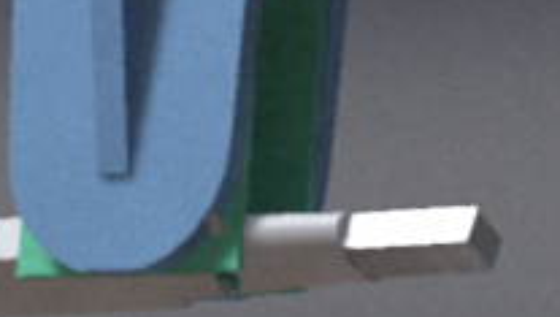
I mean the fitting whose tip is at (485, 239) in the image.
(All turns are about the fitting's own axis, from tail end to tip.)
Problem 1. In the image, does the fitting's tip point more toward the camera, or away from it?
toward

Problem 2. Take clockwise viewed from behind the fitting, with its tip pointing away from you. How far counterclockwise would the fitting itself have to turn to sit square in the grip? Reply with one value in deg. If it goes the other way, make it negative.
-25
